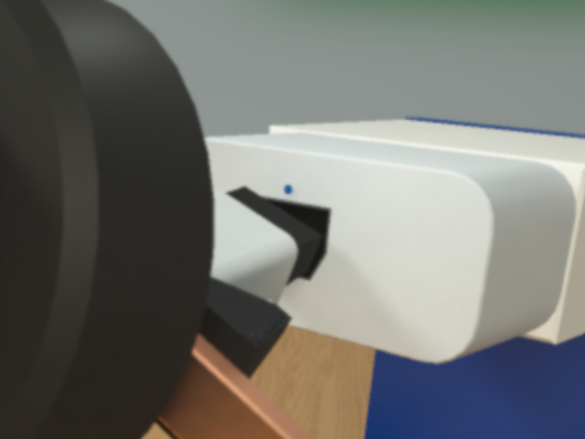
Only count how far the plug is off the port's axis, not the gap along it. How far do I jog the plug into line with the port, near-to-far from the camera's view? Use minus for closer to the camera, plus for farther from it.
-1 mm
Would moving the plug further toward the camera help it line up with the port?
Yes
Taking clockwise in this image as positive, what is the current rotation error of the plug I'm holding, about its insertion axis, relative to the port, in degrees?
+22°
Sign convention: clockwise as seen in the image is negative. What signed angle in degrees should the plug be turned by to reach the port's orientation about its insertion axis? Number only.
22
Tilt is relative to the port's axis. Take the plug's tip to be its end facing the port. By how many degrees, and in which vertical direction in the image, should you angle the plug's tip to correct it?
8° down
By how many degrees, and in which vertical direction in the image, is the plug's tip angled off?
8° up
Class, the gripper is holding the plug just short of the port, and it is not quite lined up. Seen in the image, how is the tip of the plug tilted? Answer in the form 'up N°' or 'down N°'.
up 8°
